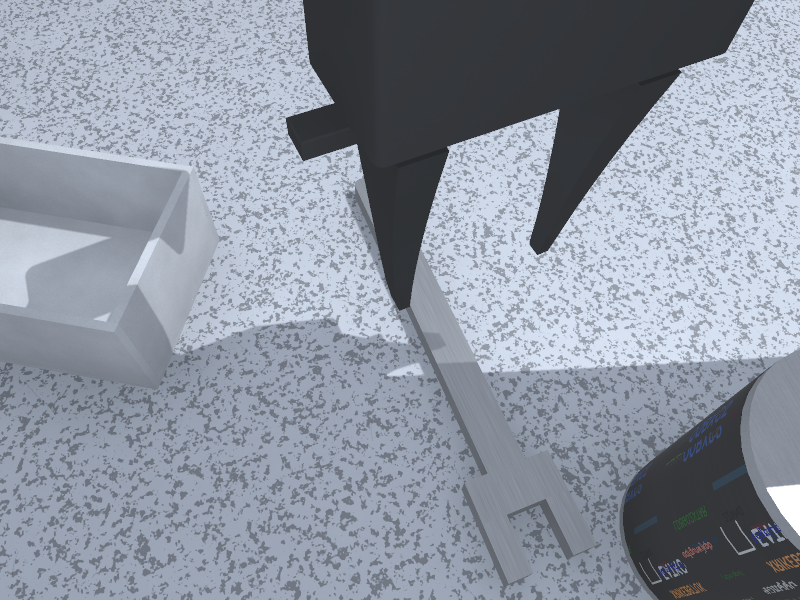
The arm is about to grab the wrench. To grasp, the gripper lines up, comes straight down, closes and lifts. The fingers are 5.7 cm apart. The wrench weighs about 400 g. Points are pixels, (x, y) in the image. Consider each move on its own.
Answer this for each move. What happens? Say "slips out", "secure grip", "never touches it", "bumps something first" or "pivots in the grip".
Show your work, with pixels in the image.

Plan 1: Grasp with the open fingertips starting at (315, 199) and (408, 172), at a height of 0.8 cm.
Way in: clear.
The fingers overlap it by 0.3 cm from their tips.
Width at the pads: 1.7 cm
Once gripped, the pads press on it head-on.
Weight: about 400 g
Center of mass: (451, 358), 11.8 cm horizontally from the middle of where it's gripped
That's more twist than the pads can resist.
Answer: pivots in the grip

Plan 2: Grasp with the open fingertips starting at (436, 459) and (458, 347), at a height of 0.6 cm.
Way in: a finger hits the wrench at (465, 344).
Answer: bumps something first

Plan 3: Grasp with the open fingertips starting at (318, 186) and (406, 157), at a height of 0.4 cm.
Way in: clear.
Between the pads: nothing. They close 0.7 cm to the side of it.
Answer: never touches it

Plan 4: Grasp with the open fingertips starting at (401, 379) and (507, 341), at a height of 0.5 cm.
Way in: clear.
The fingers overlap it by 0.6 cm from their tips.
Width at the pads: 1.7 cm
Once gripped, the pads press on it head-on.
Weight: about 400 g
Center of mass: (451, 358), 0.1 cm horizontally from the middle of where it's gripped
The pads can hold that.
Answer: secure grip

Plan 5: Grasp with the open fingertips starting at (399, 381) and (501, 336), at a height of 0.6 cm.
Way in: clear.
The fingers overlap it by 0.5 cm from their tips.
Width at the pads: 1.8 cm
Once gripped, the pads press on it about 5° from head-on.
Weight: about 400 g
Center of mass: (451, 358), 0.1 cm horizontally from the middle of where it's gripped
The pads can hold that.
Answer: secure grip

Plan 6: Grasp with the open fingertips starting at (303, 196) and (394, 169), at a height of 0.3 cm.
Way in: clear.
Between the pads: nothing. They close 0.3 cm to the side of it.
Answer: never touches it

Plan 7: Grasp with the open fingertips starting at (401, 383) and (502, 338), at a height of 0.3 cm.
Way in: clear.
The fingers overlap it by 0.8 cm from their tips.
Width at the pads: 1.8 cm
Once gripped, the pads press on it about 5° from head-on.
Weight: about 400 g
Center of mass: (451, 358), 0.0 cm horizontally from the middle of where it's gripped
The pads can hold that.
Answer: secure grip

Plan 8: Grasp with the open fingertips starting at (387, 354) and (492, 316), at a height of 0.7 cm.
Way in: clear.
The fingers overlap it by 0.3 cm from their tips.
Width at the pads: 1.8 cm
Once gripped, the pads press on it head-on.
Weight: about 400 g
Center of mass: (451, 358), 1.3 cm horizontally from the middle of where it's gripped
The pads can hold that.
Answer: secure grip
